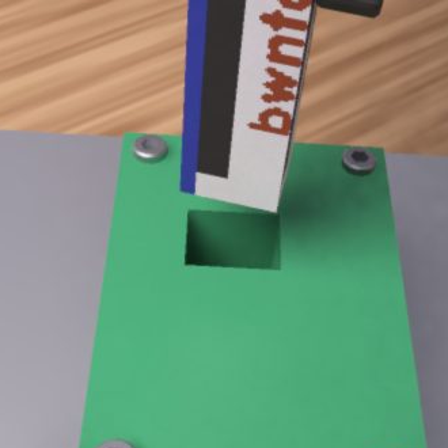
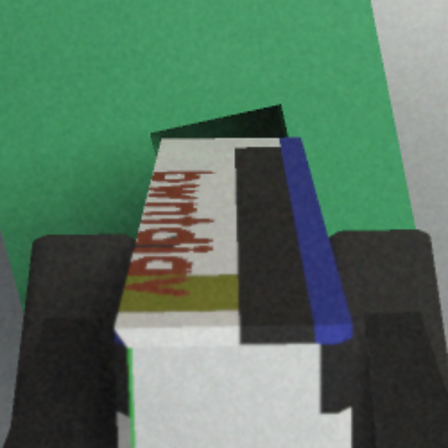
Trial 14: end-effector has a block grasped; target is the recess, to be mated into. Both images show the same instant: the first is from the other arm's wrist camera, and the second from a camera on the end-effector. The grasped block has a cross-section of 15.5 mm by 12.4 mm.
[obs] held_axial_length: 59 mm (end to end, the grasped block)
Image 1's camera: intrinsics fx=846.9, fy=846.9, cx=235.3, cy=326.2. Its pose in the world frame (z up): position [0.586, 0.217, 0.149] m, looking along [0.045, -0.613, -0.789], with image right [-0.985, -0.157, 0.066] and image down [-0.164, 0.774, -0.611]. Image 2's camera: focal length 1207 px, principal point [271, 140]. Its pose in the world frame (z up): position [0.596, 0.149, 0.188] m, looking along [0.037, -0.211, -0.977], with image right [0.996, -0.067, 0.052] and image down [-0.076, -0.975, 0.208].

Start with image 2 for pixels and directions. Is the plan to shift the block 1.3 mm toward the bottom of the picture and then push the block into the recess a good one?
Not yet. Turn the block 11.9° anticlockwise, as seen from its tail end. Then make that move, and push it straight in.
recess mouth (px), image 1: [233, 239]
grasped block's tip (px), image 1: [235, 180]
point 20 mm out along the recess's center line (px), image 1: [241, 151]
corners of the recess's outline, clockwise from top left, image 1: [187, 209], [279, 214], [281, 270], [184, 265]
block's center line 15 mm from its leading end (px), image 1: [244, 104]
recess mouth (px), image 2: [227, 170]
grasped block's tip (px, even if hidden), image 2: [232, 189]
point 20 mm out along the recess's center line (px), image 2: [230, 212]
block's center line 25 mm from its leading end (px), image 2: [232, 259]
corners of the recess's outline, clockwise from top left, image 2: [149, 133], [281, 104], [303, 206], [174, 235]
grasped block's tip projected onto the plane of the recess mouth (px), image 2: [229, 160]
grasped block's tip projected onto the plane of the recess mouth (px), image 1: [230, 243]
